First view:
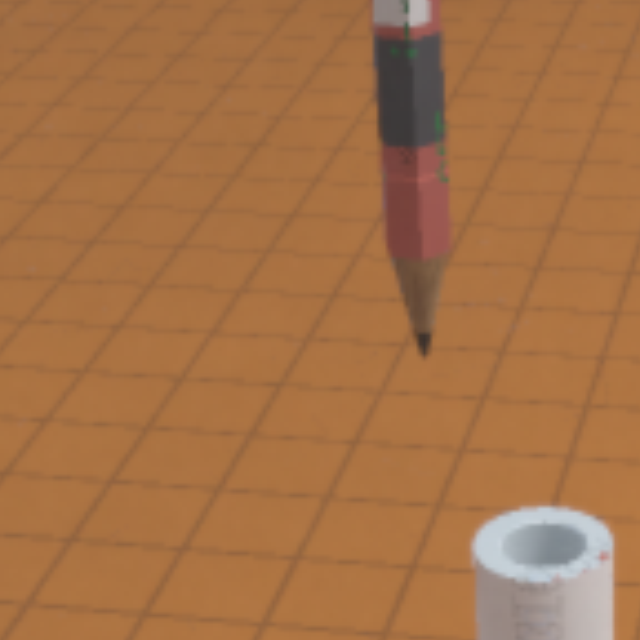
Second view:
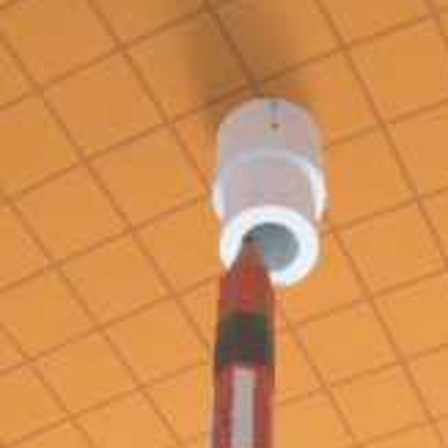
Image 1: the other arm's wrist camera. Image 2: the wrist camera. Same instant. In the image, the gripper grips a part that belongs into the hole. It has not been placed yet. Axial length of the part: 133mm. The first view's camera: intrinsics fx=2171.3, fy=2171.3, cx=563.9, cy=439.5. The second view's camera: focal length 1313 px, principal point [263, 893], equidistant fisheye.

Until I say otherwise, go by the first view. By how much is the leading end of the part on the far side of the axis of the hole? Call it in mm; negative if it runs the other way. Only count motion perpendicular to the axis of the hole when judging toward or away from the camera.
6.9

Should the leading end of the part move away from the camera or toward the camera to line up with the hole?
toward

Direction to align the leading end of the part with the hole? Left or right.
right

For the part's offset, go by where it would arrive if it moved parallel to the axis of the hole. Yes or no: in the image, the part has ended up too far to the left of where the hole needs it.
Yes
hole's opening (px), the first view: [543, 543]
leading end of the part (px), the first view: [424, 355]
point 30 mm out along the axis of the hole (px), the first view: [538, 334]
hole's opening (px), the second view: [269, 247]
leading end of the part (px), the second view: [248, 238]
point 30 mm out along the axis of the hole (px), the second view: [269, 334]
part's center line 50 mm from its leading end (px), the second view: [242, 416]
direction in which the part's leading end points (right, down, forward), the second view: [0.01, -0.84, 0.54]
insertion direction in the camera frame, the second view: [0.00, -0.84, 0.54]
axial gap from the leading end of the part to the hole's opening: 24.1 mm
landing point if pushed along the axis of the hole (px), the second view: [250, 174]
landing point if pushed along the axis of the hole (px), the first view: [432, 519]
